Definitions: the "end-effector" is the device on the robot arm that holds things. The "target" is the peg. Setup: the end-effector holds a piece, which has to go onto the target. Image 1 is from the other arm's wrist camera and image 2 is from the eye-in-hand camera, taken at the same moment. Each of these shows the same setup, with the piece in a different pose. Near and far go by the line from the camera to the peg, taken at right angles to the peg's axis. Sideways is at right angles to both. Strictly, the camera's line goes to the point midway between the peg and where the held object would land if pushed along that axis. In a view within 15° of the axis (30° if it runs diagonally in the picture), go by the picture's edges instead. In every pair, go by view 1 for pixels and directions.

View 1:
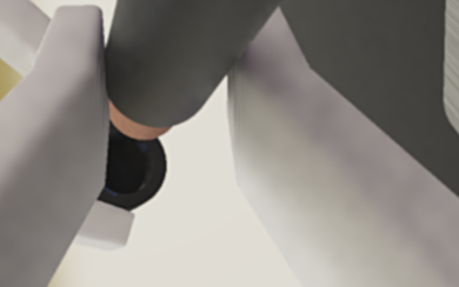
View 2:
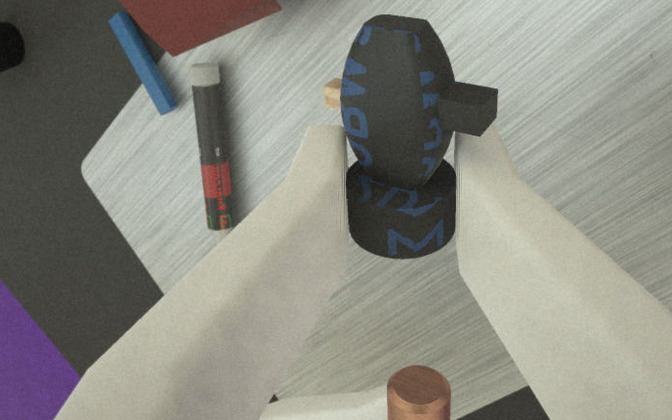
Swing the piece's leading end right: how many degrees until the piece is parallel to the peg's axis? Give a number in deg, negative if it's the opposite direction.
-4.6

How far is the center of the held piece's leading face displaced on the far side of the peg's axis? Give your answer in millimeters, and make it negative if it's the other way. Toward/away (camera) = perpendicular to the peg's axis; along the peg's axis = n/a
-3
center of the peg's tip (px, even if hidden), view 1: (142, 103)
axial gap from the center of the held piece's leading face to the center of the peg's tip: 39 mm

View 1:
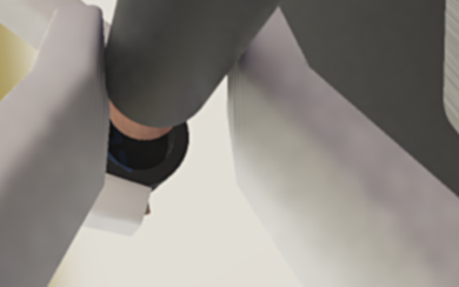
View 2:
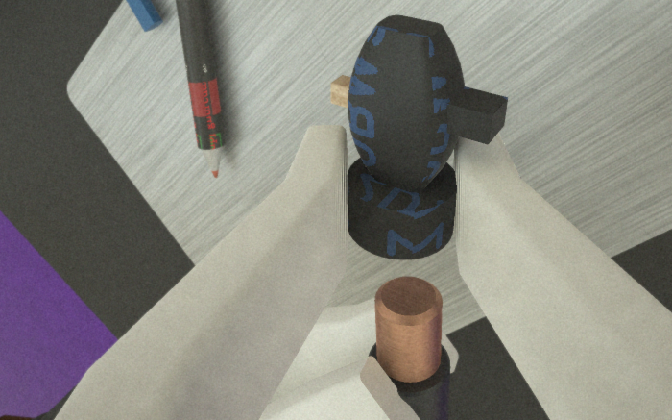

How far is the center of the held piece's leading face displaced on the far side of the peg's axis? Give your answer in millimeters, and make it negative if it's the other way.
-1
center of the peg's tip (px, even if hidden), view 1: (142, 103)
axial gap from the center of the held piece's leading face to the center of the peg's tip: 17 mm

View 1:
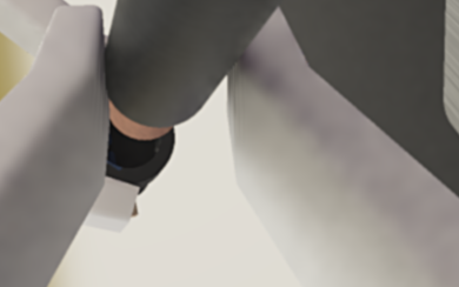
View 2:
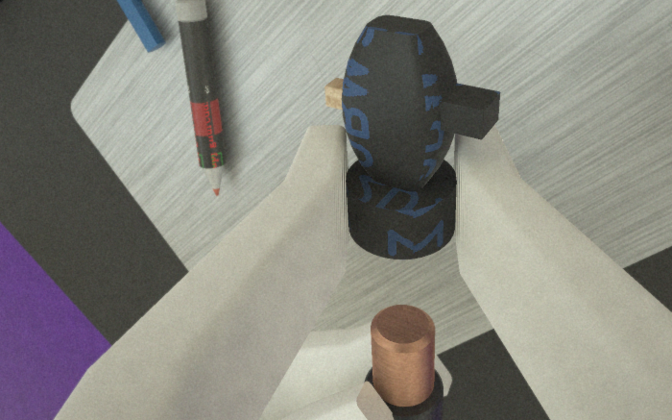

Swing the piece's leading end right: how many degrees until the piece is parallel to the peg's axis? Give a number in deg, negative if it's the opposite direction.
0.0

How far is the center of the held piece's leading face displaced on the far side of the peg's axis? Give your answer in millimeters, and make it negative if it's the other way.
0
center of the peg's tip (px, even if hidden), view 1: (142, 103)
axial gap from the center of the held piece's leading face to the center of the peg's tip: 26 mm

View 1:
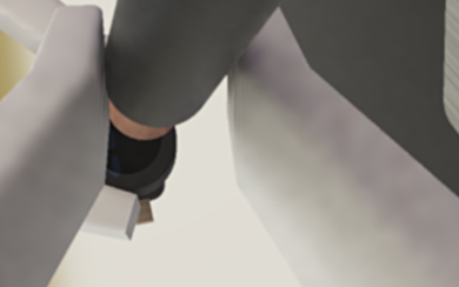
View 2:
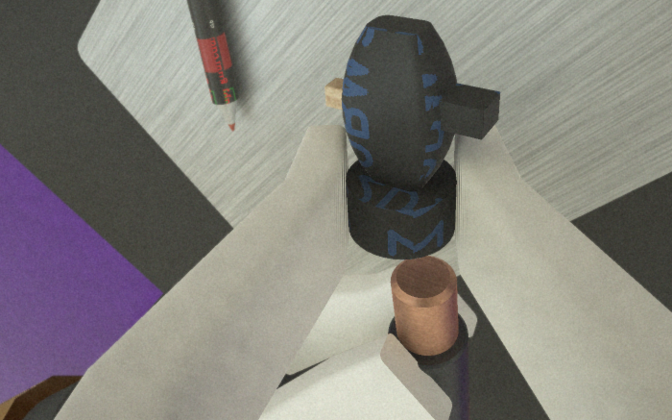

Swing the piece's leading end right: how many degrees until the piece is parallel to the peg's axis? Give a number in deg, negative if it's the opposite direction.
7.5

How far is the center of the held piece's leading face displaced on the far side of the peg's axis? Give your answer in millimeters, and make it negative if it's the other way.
-3
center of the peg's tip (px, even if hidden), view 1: (142, 103)
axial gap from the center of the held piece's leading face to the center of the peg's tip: 16 mm

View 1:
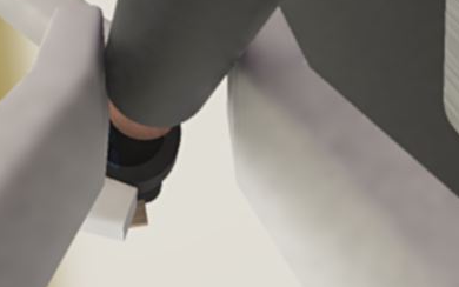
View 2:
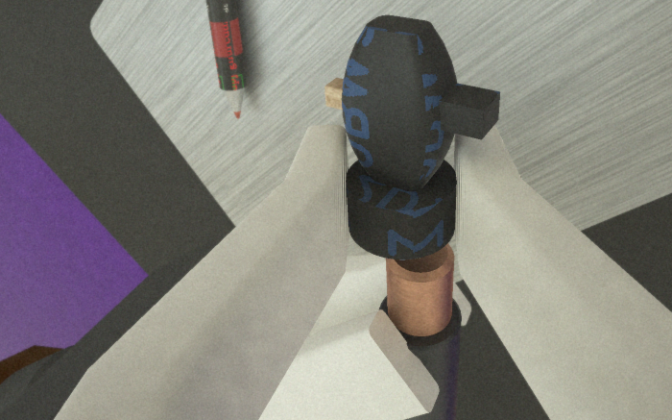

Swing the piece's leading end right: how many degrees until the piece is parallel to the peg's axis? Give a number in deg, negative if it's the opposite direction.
6.1

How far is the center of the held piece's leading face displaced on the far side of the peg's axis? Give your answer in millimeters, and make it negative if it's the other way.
-4
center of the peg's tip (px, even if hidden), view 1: (142, 103)
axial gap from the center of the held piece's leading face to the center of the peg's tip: 8 mm

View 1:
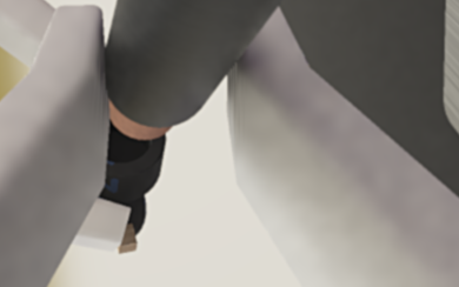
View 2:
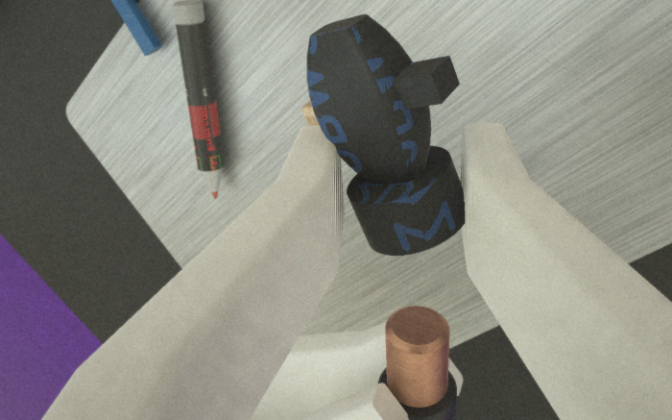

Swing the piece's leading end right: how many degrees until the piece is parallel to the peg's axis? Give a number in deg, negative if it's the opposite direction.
9.7
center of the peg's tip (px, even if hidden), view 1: (142, 103)
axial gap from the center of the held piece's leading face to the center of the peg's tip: 28 mm
